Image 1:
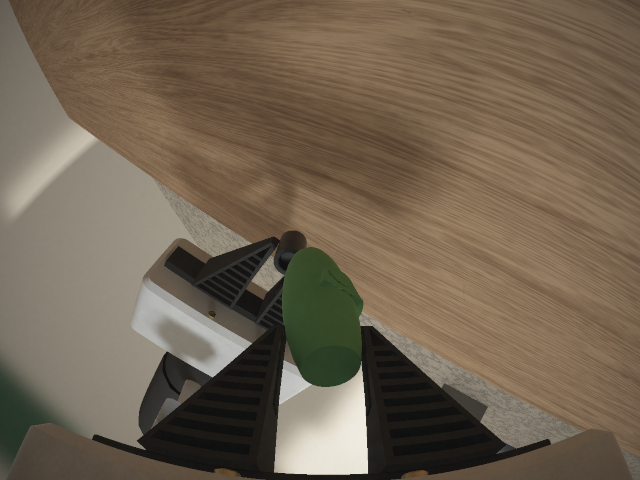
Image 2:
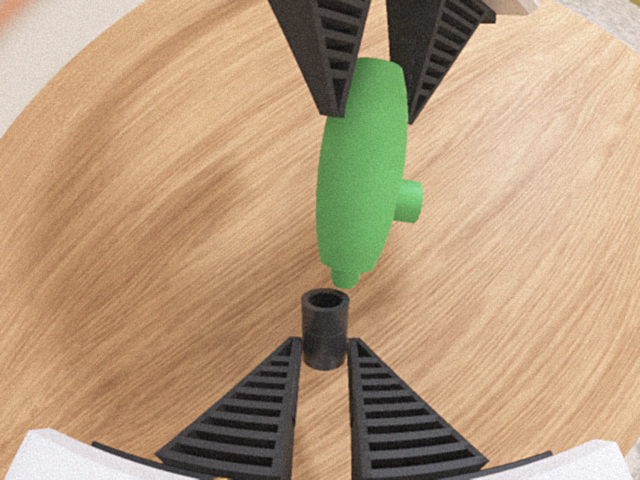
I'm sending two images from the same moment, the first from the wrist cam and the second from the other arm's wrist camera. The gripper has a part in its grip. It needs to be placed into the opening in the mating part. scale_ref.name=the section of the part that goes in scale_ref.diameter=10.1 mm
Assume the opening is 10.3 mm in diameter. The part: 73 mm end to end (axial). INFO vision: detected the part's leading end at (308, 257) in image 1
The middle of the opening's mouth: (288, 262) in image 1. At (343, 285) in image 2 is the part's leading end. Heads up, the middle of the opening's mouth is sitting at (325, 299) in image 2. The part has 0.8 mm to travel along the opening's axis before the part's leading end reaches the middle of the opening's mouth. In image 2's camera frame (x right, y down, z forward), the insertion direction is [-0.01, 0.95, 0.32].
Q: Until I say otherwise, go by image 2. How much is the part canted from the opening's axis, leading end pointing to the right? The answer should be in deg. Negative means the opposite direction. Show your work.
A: Leading end at (343, 285)
50 mm back along its center line: (365, 134)
If it were straight, that would be at (348, 132)
The difference has a component of 18.2 px to the right
At about 3.27 px/mm, that's 18.2 / 3.27 = 5.6 mm
Its back end leans asin(5.6 / 50) = 6° that way, so its leading end points to the left
Final answer: -6

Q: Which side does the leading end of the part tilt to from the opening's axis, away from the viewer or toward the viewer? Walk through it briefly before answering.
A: If it were straight, the part would be seen about 63° from end-on
It's seen about 68° from end-on
Its back end leans 68 - 63 = 5° away from the viewer, so its leading end points toward the viewer
Final answer: Toward

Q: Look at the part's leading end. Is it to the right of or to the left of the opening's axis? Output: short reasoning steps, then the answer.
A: Leading end at (343, 285), opening at (325, 299)
Gap along the axis ≈ 0.8 mm
Pushed straight in, it lands at (343, 287)
Its miss has a component of 17.6 px to the right
Scale that way ≈ 3.05 px/mm
Offset = 17.6 / 3.05 = 5.8 mm
Final answer: Right

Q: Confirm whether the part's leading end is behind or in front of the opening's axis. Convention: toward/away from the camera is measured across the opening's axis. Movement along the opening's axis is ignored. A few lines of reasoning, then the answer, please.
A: Image 2: leading end at (343, 285), opening at (325, 299)
Image 1: leading end at (308, 257), opening at (288, 262)
Let g be the gap along the axis, d the offset away from image 2's camera, and s the offset to the right in image 2
s ≈ 5.8 mm
In image 2 it looks 4.8 mm out along the axis: 0.87 g + 0.49 d - 0.02 s = 4.8
In image 1 it looks -4.5 mm out along the axis: 0.47 g - 0.81 d + 0.36 s = -4.5
Solving: g = 0.8 mm, d = 8.6 mm
Final answer: Behind
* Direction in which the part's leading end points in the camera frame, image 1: [-0.12, -0.40, 0.91]
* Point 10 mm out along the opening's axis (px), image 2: (325, 270)
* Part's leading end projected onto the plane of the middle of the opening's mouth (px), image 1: (308, 256)
